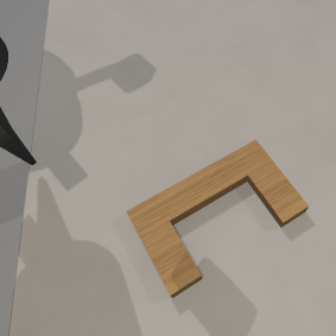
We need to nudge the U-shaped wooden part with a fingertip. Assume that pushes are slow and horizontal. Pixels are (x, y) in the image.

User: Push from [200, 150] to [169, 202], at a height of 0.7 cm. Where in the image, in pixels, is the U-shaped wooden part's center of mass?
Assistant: [212, 203]

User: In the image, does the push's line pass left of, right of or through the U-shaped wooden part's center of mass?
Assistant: Left of it

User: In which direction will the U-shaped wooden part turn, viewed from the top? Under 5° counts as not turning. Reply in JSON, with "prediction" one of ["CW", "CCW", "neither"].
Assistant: {"prediction": "CCW"}
